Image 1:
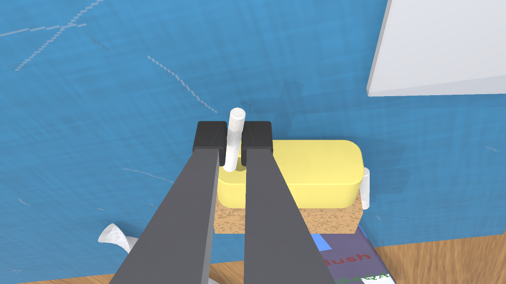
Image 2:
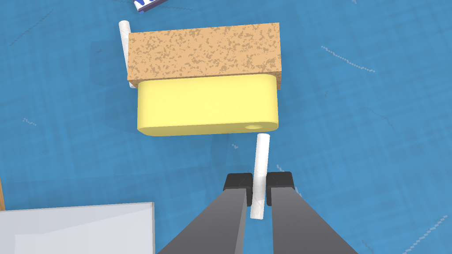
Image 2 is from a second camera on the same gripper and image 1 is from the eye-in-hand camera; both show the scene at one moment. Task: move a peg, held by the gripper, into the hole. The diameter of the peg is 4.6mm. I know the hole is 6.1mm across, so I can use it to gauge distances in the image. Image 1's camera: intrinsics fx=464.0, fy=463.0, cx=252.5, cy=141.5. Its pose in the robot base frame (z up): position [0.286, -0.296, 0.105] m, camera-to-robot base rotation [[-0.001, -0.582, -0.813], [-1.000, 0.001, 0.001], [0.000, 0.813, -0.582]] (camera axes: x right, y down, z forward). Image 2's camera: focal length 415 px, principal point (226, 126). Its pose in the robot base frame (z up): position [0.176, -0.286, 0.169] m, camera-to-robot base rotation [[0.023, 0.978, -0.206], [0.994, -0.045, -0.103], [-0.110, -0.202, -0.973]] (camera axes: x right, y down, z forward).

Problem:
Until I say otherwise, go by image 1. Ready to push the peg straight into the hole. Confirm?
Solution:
No. Swing the peg's tail end 7 degrees to the left, pivoting on its tip. Move the peg 3.9 mm to the right and 3.7 mm further from the camera. Then guide it straight in.
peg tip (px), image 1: (229, 166)
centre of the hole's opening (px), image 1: (240, 163)
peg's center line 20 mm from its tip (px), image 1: (234, 134)
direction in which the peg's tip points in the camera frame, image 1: [-0.12, 0.57, 0.81]
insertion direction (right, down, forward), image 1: [0.00, 0.58, 0.81]
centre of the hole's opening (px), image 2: (254, 127)
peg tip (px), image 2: (263, 134)
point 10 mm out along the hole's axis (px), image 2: (255, 152)
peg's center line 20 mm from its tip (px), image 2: (259, 188)
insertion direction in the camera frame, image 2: [-0.02, -0.98, 0.21]
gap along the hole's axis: 3.7 mm
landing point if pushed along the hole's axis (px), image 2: (263, 124)
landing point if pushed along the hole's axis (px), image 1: (229, 172)
